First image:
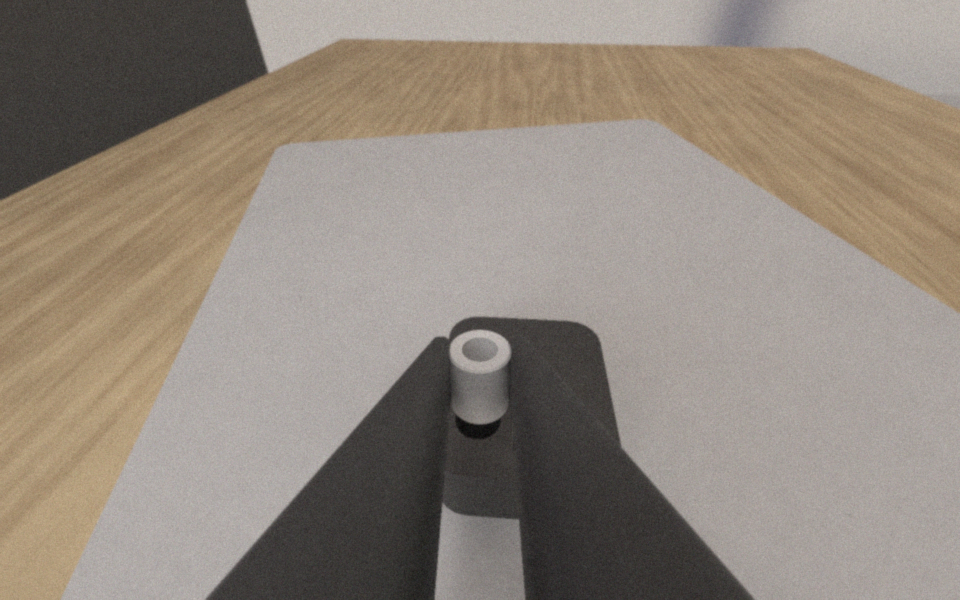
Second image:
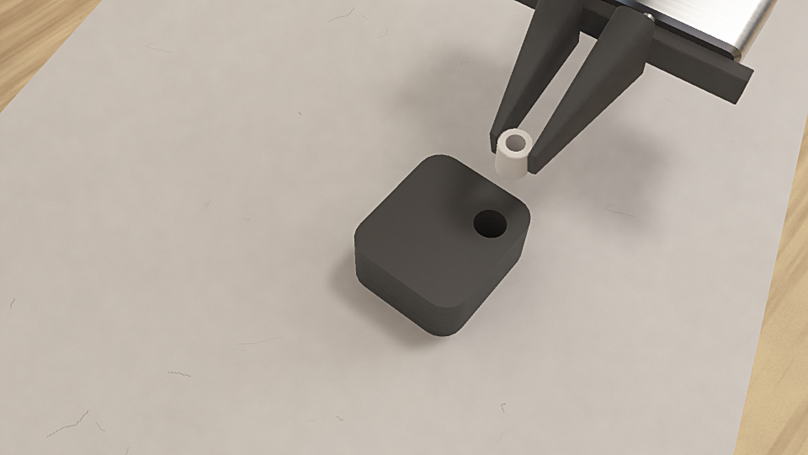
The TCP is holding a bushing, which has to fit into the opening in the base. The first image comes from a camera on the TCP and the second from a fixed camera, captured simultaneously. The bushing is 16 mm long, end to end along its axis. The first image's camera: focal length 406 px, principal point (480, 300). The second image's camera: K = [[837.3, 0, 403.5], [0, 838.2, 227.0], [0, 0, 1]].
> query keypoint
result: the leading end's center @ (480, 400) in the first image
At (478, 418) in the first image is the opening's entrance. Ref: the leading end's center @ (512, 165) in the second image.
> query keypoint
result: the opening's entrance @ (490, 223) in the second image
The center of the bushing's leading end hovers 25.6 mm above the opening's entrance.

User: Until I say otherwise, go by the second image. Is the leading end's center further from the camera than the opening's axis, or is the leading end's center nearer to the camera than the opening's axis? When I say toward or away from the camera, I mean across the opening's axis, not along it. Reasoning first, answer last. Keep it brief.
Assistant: The second image: leading end at (512, 165), opening at (490, 223)
The first image: leading end at (480, 400), opening at (478, 418)
Let g be the gap along the axis, d the offset away from the second image's camera, and s the offset to the right in the second image
s ≈ 3.5 mm
In the second image it looks 23.2 mm out along the axis: 0.55 g + 0.84 d - 0.01 s = 23.2
In the first image it looks 4.0 mm out along the axis: 0.54 g - 0.79 d - 0.29 s = 4.0
Solving: g = 25.4 mm, d = 11.0 mm
Answer: further

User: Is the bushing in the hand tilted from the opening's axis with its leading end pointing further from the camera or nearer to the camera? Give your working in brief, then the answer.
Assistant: Leading end at (512, 165)
10 mm back along its center line: (514, 151)
If it were straight, that would be at (515, 149)
The difference has a component of 2.1 px nearer to the camera
At about 2.14 px/mm, that's 2.1 / 2.14 = 1.0 mm
Its back end leans asin(1.0 / 10) = 6° that way, so its leading end points further from the camera
Answer: further
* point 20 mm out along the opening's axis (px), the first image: (477, 375)
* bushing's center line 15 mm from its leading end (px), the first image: (479, 351)
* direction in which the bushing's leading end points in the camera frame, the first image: [0.00, 0.81, 0.58]
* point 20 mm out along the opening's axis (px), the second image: (496, 195)
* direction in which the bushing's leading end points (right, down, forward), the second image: [0.03, 0.46, 0.89]
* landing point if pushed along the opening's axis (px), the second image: (503, 203)
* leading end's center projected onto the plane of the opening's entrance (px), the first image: (480, 456)
